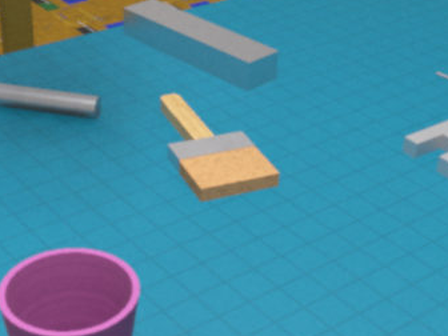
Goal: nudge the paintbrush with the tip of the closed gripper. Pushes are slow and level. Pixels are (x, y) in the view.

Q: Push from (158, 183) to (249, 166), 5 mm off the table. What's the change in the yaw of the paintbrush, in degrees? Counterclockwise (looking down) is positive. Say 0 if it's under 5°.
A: 35
